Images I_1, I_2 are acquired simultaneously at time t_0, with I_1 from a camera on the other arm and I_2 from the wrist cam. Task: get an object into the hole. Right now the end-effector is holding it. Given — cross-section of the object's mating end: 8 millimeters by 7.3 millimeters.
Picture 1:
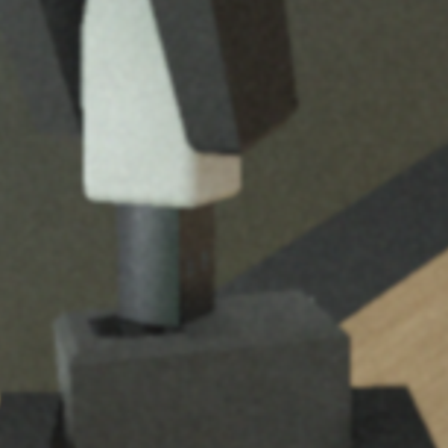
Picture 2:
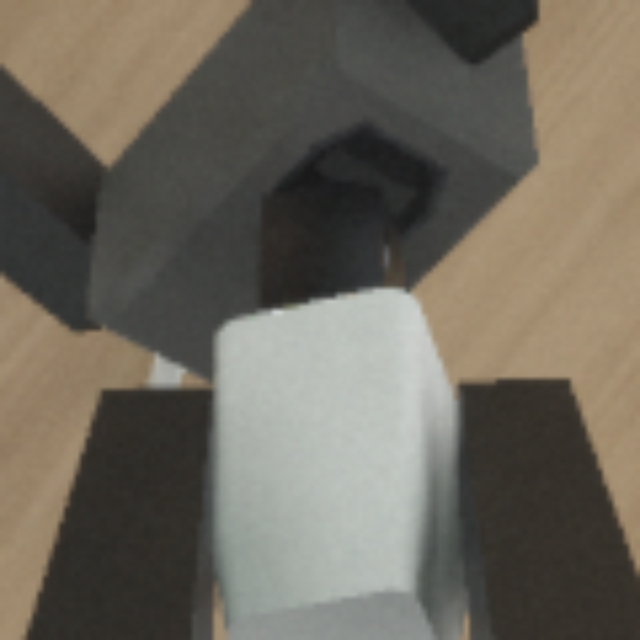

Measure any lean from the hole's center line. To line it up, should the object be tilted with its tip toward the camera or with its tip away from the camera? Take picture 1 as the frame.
Tilt it 3° with its tip away from the camera.
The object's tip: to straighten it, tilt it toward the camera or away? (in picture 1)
Away, by 3°.
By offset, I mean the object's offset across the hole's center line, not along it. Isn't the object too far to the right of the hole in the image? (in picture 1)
Yes
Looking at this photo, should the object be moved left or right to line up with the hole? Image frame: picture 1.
It should be moved left.
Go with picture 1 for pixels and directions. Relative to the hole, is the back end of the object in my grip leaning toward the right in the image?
Yes
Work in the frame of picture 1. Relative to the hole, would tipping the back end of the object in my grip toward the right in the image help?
No
